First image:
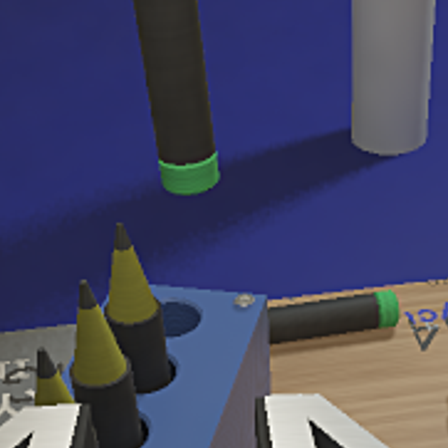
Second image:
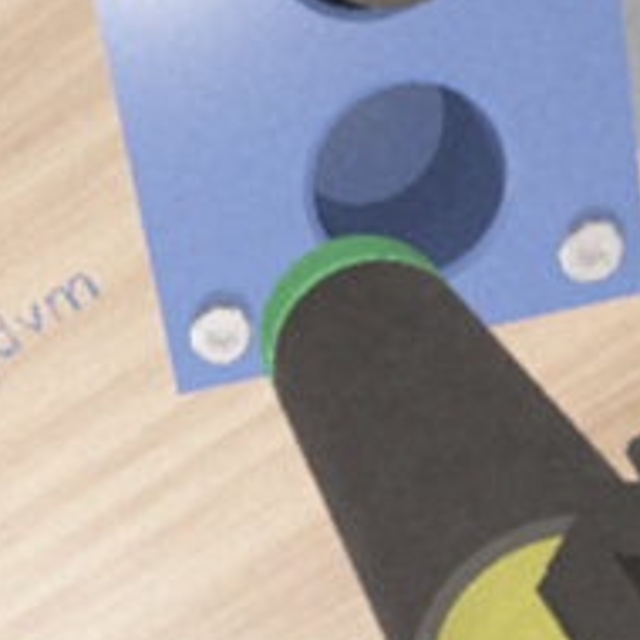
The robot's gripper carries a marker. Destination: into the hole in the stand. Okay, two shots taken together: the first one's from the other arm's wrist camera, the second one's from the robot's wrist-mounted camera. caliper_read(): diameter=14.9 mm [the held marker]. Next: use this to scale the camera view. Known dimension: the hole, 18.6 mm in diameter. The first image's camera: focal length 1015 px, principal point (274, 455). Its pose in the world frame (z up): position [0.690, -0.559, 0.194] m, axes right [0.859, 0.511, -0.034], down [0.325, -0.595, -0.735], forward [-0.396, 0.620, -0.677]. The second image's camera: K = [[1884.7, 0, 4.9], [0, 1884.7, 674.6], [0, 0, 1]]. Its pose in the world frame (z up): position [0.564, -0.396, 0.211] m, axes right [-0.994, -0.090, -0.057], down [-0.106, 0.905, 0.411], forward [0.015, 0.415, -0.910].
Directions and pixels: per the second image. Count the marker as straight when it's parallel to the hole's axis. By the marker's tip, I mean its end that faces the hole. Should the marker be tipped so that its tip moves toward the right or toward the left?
Its tip should move toward the right.
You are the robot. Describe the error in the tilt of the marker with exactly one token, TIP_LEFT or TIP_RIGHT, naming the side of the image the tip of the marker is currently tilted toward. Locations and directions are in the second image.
TIP_LEFT
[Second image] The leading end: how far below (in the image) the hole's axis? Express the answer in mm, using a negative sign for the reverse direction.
4
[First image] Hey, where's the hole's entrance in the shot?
(168, 317)
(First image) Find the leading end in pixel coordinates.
(191, 183)
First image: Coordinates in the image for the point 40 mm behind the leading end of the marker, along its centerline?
(168, 26)
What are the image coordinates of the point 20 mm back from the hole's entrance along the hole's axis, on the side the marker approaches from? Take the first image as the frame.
(160, 257)
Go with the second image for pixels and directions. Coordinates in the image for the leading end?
(354, 329)
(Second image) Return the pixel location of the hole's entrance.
(410, 183)
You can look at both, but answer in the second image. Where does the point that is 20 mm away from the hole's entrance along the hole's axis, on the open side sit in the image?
(442, 223)
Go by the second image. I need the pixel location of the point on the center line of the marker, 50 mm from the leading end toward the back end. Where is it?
(512, 575)
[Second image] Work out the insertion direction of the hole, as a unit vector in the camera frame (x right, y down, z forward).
[0.06, -0.41, 0.91]
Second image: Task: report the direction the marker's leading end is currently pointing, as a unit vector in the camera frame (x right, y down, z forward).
[0.00, -0.42, 0.91]
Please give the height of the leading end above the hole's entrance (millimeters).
42 mm
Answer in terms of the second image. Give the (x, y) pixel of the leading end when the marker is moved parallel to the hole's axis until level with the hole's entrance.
(305, 223)
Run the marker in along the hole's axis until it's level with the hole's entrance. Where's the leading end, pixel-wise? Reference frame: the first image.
(204, 317)
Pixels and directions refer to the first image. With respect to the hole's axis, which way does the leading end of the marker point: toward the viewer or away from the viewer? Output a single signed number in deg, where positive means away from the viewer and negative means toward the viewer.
-2
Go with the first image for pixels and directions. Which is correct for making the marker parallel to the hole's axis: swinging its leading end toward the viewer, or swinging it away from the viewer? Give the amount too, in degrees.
away, 2 degrees
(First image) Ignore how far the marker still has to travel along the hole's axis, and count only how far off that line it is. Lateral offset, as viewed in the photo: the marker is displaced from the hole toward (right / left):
Right
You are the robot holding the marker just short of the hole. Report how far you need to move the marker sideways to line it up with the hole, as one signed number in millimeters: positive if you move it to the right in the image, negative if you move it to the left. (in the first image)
-10 mm
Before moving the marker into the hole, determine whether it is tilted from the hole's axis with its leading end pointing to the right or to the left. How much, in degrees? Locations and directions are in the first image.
right, 2 degrees
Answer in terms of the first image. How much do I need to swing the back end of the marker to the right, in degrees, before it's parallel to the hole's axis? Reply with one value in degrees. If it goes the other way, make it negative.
2
